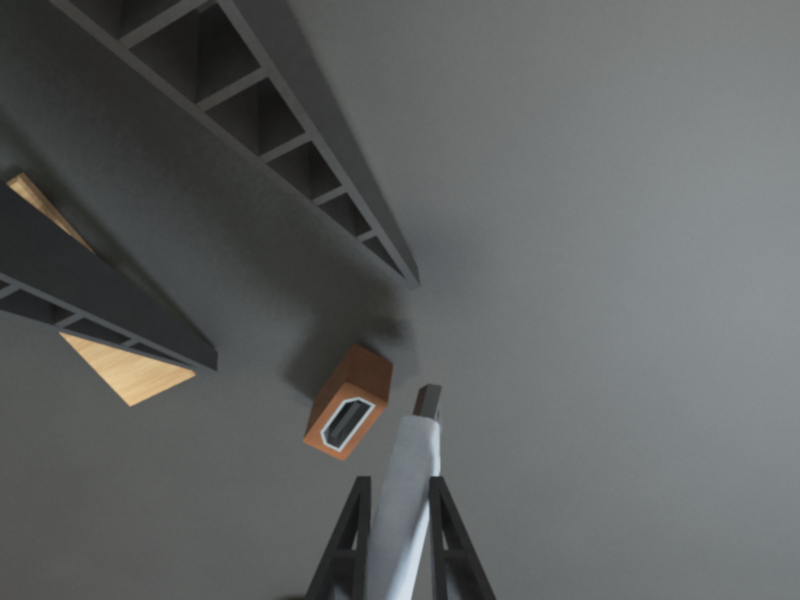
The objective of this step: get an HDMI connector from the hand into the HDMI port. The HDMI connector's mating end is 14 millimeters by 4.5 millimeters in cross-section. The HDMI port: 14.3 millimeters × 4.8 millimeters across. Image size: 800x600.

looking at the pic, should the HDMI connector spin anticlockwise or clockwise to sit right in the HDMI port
clockwise

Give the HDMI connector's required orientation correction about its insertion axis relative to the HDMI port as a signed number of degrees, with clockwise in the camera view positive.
30.6°

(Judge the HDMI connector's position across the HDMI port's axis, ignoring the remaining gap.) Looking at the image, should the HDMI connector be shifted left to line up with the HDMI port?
Yes

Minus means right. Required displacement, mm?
16.7 mm

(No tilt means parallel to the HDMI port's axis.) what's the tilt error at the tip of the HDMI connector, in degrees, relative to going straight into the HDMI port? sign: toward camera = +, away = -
+14.1°

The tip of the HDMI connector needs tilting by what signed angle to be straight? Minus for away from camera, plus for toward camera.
-14.1°

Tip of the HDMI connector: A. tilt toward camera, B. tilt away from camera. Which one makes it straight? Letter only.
B

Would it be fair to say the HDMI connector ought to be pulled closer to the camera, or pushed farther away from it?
pushed

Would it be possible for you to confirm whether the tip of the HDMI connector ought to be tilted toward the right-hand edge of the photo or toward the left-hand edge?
It ought to be tilted toward the left-hand edge.

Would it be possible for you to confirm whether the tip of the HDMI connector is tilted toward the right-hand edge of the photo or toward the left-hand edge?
It is tilted toward the right-hand edge.
